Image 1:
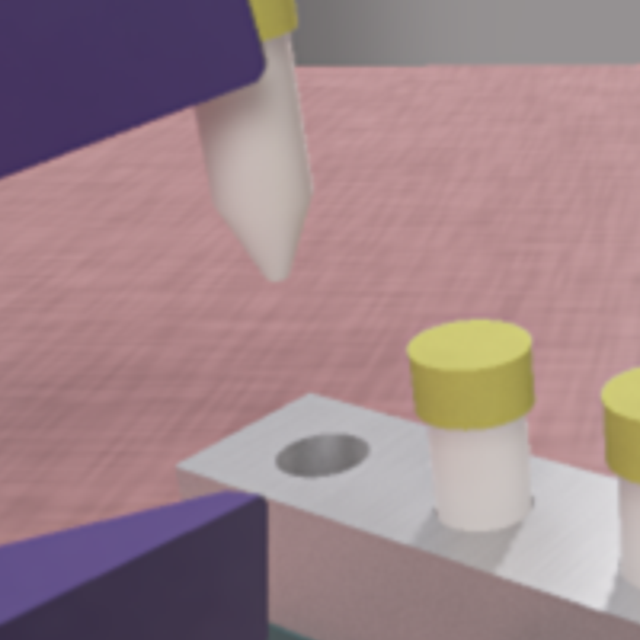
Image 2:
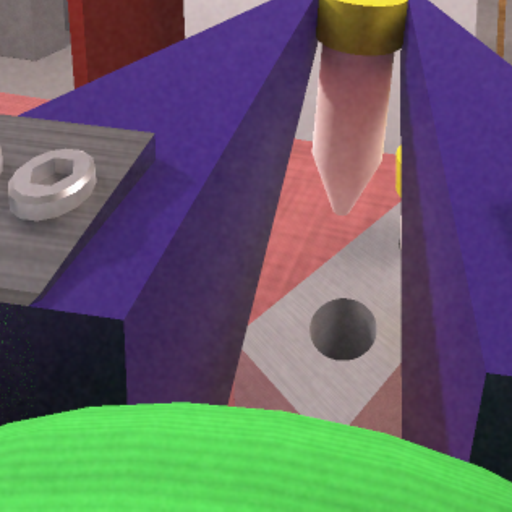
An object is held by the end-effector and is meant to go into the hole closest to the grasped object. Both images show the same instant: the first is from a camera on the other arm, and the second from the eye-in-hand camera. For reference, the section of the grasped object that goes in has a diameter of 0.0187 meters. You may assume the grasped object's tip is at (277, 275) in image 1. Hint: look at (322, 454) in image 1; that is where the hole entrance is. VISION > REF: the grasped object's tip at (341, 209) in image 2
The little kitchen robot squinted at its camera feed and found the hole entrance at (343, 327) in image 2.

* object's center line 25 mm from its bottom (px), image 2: (350, 124)
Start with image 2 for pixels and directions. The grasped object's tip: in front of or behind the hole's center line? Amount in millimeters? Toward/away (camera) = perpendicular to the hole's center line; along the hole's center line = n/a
in front, 3.6 mm
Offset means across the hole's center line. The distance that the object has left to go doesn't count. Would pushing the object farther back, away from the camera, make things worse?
No
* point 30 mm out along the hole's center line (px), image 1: (303, 322)
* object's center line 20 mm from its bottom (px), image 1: (260, 180)
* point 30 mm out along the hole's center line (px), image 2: (343, 233)
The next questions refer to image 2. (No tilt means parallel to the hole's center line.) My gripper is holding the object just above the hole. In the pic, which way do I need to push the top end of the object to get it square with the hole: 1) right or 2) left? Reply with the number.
2
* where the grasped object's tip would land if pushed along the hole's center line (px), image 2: (341, 339)
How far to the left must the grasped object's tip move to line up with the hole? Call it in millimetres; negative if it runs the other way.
-0.6
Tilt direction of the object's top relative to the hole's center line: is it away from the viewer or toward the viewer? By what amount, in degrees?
toward, 1°
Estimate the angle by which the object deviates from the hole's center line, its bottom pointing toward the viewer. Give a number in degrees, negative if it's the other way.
-1
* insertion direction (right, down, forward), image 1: [0.02, 0.90, 0.43]
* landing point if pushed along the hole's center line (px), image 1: (305, 455)
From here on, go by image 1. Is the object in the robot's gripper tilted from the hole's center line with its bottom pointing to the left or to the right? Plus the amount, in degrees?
right, 1°
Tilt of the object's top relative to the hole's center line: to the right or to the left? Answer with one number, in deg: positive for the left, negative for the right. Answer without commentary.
1
